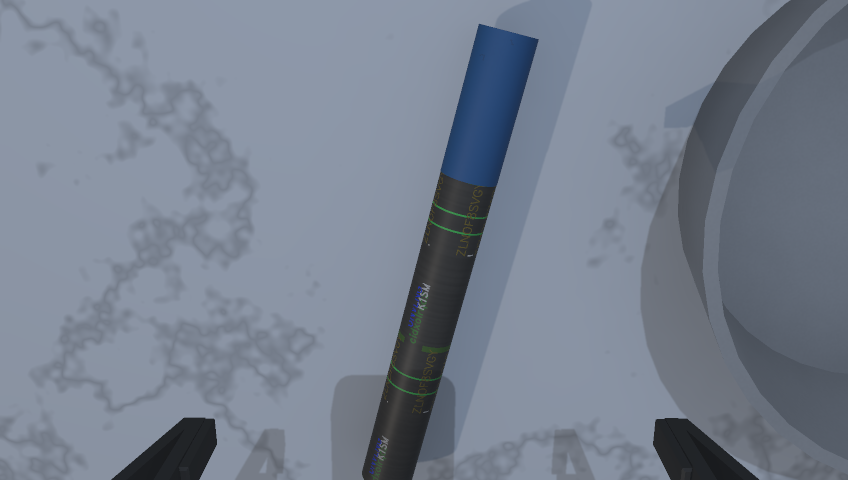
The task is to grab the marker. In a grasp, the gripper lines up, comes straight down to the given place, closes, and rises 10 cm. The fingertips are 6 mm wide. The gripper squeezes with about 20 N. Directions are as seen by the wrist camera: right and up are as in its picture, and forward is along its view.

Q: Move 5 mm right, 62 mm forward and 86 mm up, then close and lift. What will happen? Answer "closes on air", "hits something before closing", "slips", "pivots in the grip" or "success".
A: success

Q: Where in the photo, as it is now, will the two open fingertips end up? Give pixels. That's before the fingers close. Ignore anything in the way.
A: [298, 51] and [599, 50]

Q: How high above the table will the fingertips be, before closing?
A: 3 mm

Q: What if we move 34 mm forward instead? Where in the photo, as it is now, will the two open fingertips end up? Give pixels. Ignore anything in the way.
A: [258, 392] and [606, 392]

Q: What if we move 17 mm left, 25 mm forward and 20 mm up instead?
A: [169, 308] and [539, 308]
